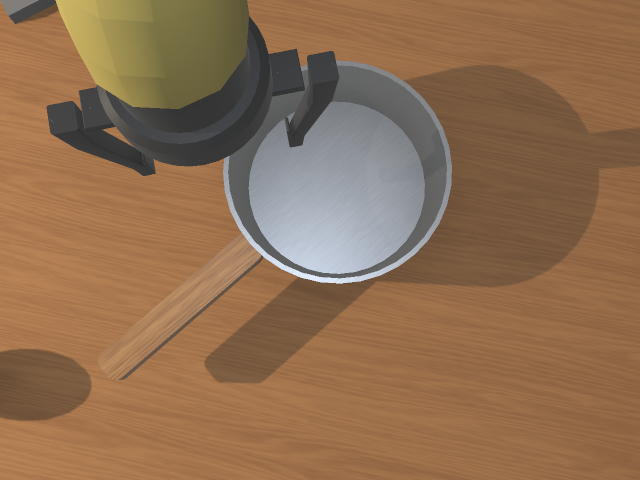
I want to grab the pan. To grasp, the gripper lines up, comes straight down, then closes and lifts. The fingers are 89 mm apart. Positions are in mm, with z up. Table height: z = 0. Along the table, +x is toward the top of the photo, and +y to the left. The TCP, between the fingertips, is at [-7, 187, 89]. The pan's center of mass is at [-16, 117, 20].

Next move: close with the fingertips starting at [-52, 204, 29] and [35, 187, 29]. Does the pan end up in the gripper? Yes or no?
No
